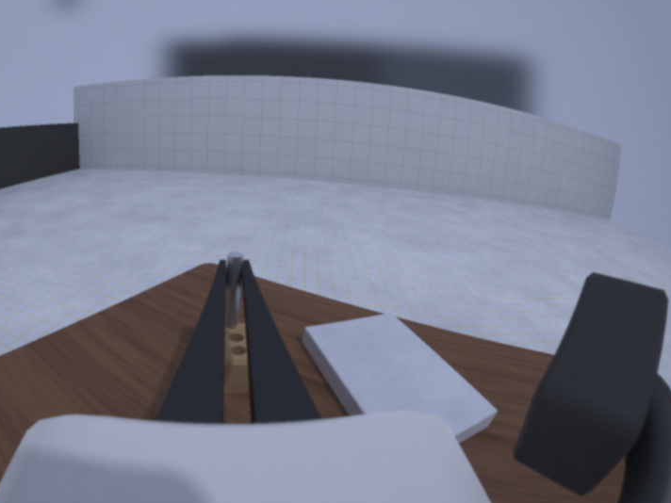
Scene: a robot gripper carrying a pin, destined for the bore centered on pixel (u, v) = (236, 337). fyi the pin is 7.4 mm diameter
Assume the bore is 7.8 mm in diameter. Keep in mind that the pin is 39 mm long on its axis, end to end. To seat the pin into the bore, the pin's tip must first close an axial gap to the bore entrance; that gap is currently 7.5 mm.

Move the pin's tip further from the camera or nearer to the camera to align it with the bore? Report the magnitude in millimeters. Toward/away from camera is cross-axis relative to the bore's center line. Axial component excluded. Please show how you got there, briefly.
Lower end at [230, 327], bore at [236, 337]
Gap along the axis ≈ 7.5 mm
Pushed straight in, it lands at [230, 339]
Its miss has a component of 2.4 px nearer to the camera
Scale that way ≈ 1.13 px/mm
Offset = 2.4 / 1.13 = 2.1 mm
Final answer: Further, 2.1 mm

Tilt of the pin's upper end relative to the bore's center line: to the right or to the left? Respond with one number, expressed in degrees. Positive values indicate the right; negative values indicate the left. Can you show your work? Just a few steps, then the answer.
Lower end at [230, 327]
30 mm back along its center line: [234, 273]
If it were straight, that would be at [232, 274]
The difference has a component of 1.9 px to the right
At about 2.16 px/mm, that's 1.9 / 2.16 = 0.9 mm
Its upper end leans asin(0.9 / 30) = 2° that way, so its lower end points to the left
Final answer: 2

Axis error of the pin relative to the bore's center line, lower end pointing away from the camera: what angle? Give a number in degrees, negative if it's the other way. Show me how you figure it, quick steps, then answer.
If it were straight, the pin would be seen about 56° from end-on
It's seen about 58° from end-on
Its upper end leans 58 - 56 = 2° further from the camera, so its lower end points nearer to the camera
Final answer: -2

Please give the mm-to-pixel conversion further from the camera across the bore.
1.1

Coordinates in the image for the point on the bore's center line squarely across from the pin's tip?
[236, 325]

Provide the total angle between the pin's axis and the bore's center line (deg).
3°
